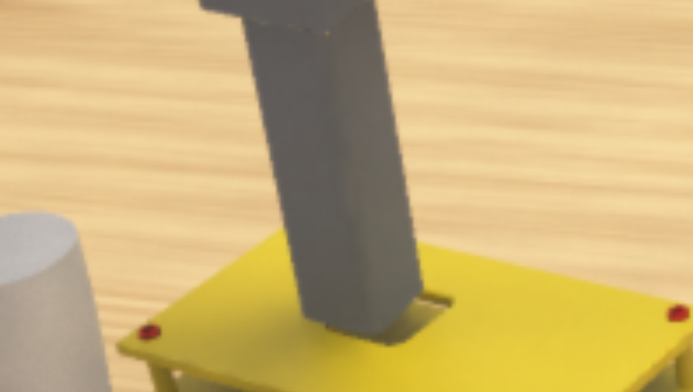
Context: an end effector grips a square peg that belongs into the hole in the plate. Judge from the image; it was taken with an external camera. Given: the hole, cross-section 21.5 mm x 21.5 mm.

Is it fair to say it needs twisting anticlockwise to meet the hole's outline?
No
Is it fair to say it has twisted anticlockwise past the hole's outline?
Yes
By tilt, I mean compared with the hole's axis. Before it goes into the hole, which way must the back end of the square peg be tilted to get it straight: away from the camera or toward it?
The back end must be tilted 6° away from the camera.
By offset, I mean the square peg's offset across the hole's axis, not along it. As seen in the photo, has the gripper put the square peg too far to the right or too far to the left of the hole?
It has put it too far to the left.
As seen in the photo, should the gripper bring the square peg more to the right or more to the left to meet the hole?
It should bring it more to the right.
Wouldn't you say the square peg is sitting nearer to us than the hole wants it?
No
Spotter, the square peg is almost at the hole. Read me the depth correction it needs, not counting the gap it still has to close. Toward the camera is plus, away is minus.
+3.7 mm
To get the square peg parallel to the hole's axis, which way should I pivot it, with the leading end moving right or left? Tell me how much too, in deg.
Right, 2°
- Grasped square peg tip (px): (363, 300)
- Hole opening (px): (390, 313)
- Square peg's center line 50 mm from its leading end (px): (326, 102)
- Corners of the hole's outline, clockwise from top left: (321, 327), (384, 280), (459, 298), (396, 347)
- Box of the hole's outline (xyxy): [321, 280, 459, 347]
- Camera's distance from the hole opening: 53.5 cm
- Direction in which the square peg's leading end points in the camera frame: [0.06, 0.79, 0.61]
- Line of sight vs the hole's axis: 61°
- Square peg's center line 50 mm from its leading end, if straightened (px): (314, 93)
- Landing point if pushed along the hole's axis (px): (365, 310)
